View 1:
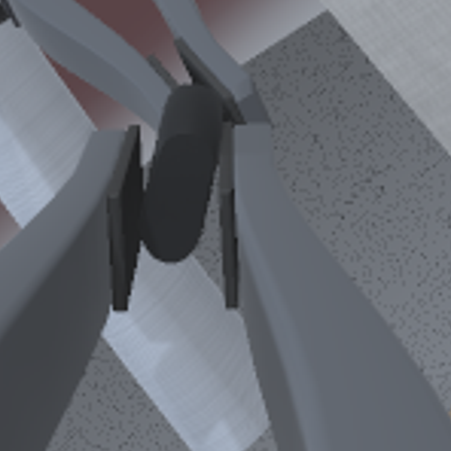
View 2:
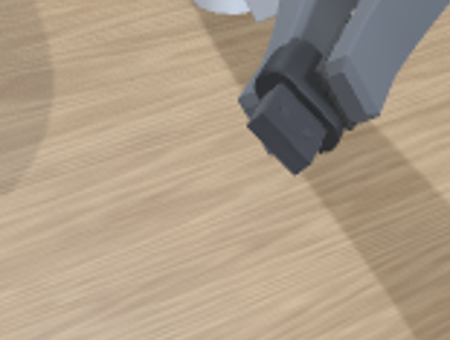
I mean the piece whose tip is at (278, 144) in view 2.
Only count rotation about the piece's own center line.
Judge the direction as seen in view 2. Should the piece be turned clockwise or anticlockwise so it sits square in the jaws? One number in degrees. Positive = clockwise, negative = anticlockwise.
16
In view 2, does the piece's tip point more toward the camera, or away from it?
toward
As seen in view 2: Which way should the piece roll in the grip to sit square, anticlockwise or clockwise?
clockwise
